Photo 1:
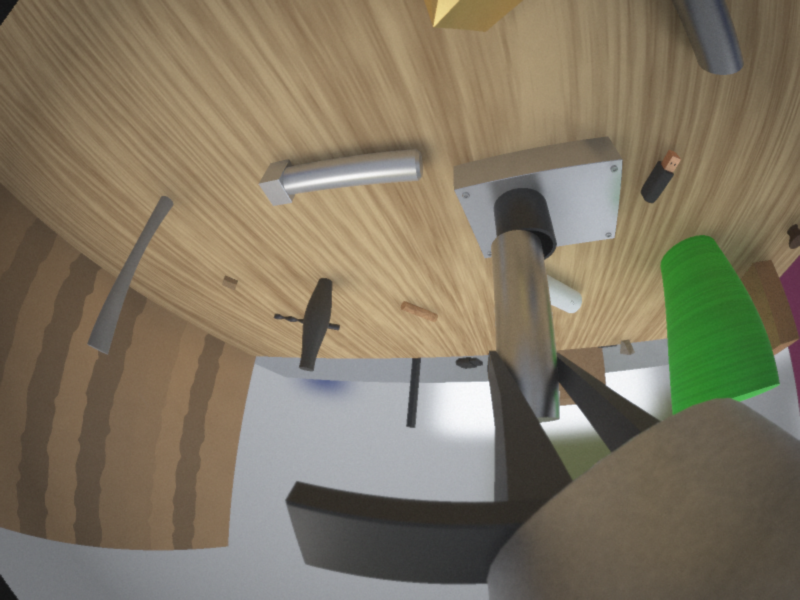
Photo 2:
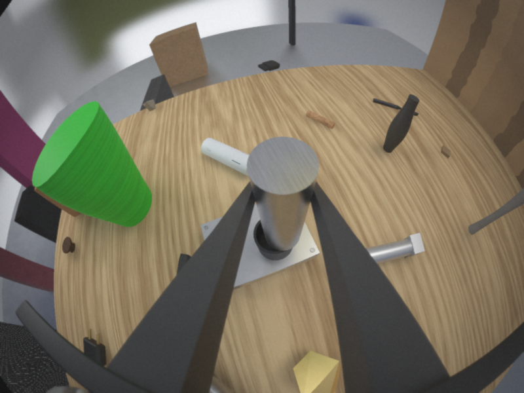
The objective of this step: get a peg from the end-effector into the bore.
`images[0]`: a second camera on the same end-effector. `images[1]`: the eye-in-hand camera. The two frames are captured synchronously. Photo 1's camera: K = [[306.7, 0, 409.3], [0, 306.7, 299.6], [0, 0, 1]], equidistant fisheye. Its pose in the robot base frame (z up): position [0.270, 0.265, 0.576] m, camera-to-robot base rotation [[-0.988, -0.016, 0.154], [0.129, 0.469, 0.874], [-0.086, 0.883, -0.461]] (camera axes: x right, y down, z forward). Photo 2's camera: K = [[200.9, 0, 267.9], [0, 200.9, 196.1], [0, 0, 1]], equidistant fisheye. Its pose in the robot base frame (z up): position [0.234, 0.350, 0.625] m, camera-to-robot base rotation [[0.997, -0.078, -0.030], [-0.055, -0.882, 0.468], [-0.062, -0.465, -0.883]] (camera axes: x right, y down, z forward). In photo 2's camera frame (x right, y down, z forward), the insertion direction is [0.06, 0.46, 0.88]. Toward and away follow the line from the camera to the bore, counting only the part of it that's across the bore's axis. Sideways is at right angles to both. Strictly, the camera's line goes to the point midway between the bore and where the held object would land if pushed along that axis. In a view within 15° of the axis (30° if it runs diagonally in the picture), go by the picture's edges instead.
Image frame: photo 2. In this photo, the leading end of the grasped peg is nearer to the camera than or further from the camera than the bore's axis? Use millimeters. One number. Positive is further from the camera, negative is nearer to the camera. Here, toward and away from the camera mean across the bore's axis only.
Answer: -1

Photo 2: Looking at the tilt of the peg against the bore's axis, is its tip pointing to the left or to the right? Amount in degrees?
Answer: 0 degrees

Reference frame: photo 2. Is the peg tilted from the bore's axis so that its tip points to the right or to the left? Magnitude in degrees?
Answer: 0 degrees

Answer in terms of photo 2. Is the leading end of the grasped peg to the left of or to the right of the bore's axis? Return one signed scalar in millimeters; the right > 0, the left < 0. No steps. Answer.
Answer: 7
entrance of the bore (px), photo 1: (527, 247)
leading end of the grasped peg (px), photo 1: (516, 246)
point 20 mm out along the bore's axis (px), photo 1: (532, 278)
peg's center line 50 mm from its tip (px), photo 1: (524, 333)
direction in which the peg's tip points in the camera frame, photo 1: [0.09, -0.88, 0.46]
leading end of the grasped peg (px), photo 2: (282, 233)
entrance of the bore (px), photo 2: (274, 233)
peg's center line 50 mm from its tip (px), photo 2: (282, 206)
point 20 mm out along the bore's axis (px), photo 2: (273, 224)
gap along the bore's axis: 0 mm
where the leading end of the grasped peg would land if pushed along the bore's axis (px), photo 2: (282, 233)
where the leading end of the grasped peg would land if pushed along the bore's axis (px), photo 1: (516, 246)

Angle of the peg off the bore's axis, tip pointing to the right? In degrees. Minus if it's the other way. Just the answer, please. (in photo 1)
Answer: 0
